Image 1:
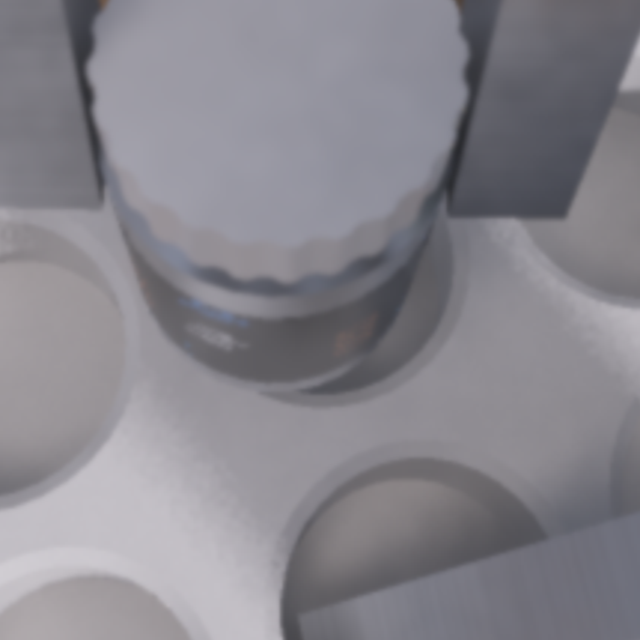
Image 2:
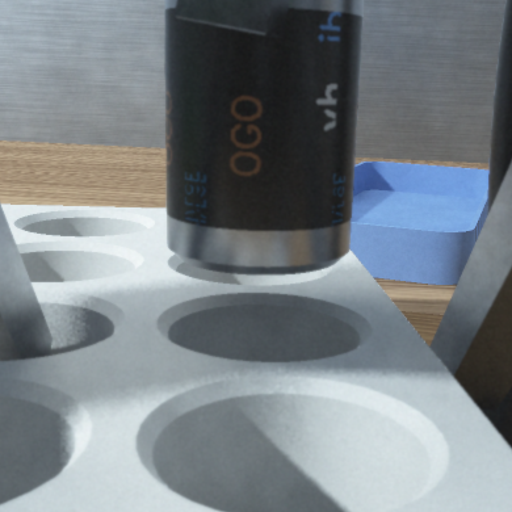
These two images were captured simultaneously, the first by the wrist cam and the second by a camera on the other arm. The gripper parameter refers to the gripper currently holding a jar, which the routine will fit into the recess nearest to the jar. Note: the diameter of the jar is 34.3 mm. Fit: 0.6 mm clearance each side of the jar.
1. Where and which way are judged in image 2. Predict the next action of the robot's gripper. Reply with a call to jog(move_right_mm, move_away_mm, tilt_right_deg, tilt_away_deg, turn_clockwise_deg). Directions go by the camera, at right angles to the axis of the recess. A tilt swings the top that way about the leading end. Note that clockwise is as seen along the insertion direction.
jog(1.7, -6.8, 1, 0, 0)
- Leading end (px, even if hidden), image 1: [275, 254]
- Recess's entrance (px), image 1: [323, 255]
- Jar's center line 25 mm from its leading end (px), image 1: [277, 197]
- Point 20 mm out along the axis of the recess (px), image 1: [328, 211]
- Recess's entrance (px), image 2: [265, 322]
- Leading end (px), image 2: [258, 254]
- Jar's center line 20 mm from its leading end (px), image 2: [261, 147]
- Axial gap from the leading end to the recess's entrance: 11 mm
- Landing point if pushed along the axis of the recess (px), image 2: [256, 311]
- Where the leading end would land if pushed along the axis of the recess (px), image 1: [275, 277]
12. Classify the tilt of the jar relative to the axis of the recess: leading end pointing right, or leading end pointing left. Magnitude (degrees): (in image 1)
0 degrees
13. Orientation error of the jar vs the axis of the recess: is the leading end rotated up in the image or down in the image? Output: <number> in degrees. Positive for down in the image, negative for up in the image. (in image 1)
-1
